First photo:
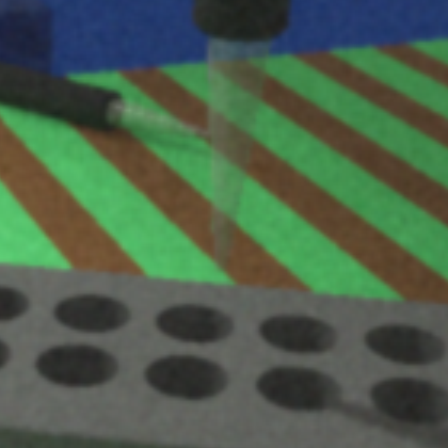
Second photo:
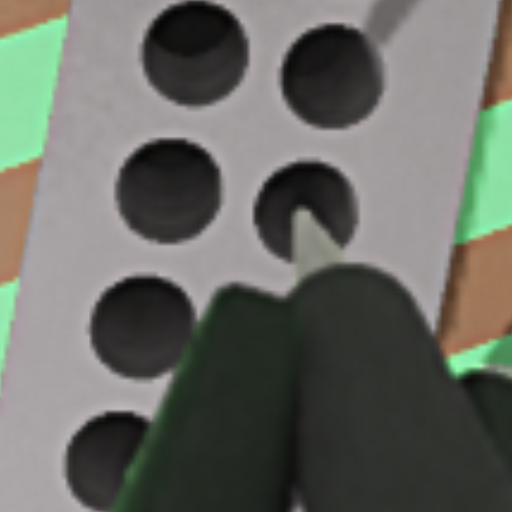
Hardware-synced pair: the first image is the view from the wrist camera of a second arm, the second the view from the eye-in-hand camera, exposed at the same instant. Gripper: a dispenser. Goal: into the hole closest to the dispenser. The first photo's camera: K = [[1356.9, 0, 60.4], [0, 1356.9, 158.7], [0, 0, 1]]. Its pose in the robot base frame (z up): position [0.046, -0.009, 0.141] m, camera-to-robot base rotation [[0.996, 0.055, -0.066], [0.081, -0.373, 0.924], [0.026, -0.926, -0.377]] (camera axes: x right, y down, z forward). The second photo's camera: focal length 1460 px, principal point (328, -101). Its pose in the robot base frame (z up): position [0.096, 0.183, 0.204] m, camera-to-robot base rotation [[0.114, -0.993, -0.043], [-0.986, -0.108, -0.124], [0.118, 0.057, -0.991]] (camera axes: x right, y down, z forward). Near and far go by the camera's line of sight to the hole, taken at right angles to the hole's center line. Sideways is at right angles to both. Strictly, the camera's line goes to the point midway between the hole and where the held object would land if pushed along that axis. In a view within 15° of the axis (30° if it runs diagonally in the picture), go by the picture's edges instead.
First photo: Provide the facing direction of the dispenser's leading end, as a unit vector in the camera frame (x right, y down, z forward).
[-0.03, 0.93, 0.38]
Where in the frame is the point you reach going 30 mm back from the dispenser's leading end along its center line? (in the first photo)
(236, 65)
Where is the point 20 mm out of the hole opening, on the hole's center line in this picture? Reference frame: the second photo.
(327, 266)
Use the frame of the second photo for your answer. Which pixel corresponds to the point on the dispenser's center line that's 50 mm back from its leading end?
(373, 413)
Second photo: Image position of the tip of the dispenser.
(301, 217)
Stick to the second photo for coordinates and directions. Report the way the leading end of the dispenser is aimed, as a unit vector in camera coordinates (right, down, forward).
[-0.12, -0.06, 0.99]
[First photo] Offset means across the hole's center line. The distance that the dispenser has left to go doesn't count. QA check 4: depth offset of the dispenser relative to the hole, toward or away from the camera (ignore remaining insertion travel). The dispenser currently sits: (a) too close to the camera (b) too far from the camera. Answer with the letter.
b
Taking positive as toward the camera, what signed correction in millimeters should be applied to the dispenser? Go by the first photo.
+2.8 mm
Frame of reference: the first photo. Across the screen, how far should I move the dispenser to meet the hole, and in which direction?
3.6 mm to the left
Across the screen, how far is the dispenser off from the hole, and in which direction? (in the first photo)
3.6 mm to the right
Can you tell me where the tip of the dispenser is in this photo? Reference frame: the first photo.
(220, 269)
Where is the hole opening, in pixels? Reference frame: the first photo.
(187, 376)
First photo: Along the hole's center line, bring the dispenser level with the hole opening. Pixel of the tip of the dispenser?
(213, 368)
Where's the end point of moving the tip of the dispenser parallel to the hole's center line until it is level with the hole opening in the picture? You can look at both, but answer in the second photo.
(287, 178)
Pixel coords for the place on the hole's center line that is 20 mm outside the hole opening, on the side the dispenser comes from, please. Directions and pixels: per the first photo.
(196, 250)
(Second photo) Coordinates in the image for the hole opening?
(306, 212)
